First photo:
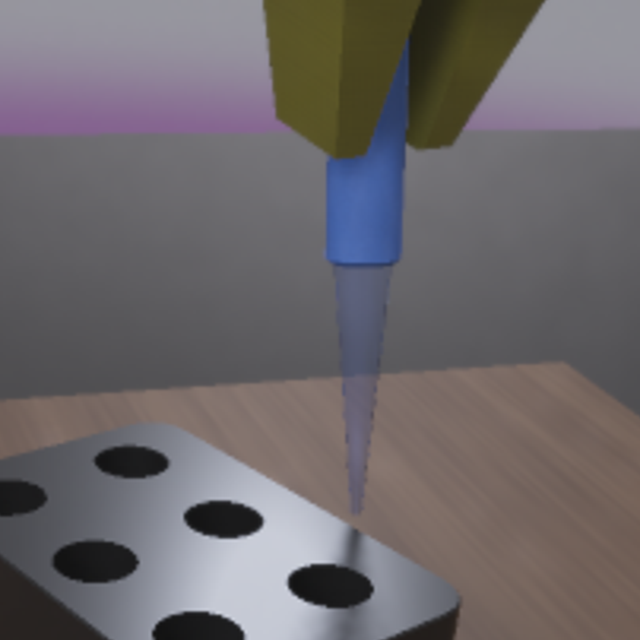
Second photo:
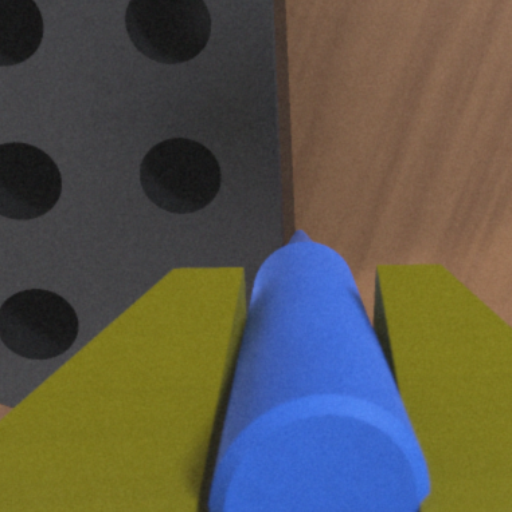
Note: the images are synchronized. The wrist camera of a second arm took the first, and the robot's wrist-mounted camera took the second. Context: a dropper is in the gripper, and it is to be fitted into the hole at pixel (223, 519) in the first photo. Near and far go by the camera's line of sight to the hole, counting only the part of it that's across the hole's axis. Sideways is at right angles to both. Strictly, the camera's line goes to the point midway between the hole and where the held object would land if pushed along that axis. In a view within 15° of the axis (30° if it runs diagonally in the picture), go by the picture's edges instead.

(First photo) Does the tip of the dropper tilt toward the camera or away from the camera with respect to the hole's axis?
toward
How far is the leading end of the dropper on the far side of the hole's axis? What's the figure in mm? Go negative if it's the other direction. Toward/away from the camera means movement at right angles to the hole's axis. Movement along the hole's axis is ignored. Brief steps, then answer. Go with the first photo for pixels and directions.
The first photo: tip at (356, 513), hole at (223, 519)
The second photo: tip at (299, 234), hole at (180, 176)
Let g be the gap along the axis, d the offset away from the first photo's camera, and s the offset to the right in the first photo
s ≈ 27.2 mm
In the first photo it looks 3.2 mm out along the axis: 0.89 g + 0.46 d - 0.02 s = 3.2
In the second photo it looks -3.7 mm out along the axis: 0.3 g - 0.95 d + 0.1 s = -3.7
Solving: g = 0.6 mm, d = 7.0 mm
Answer: 7.0
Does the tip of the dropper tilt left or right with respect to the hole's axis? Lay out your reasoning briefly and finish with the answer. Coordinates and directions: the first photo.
Tip at (356, 513)
50 mm back along its center line: (362, 270)
If it were straight, that would be at (384, 280)
The difference has a component of 21.3 px left
At about 5.18 px/mm, that's 21.3 / 5.18 = 4.1 mm
Its back end leans asin(4.1 / 50) = 5° that way, so its tip points right
Answer: right
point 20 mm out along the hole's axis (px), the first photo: (230, 429)
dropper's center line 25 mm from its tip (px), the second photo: (301, 256)
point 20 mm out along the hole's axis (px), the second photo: (160, 202)
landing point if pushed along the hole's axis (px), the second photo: (299, 233)
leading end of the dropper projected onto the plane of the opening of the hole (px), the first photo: (355, 516)
